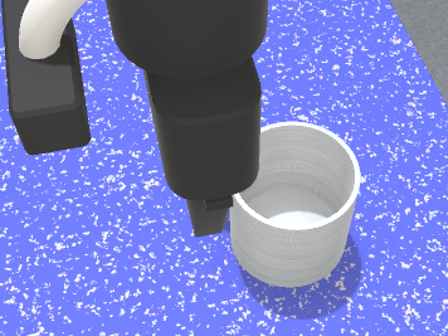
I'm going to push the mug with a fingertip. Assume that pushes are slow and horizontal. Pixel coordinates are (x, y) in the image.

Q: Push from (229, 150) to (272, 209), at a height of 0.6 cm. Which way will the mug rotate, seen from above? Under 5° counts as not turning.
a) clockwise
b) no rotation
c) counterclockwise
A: b
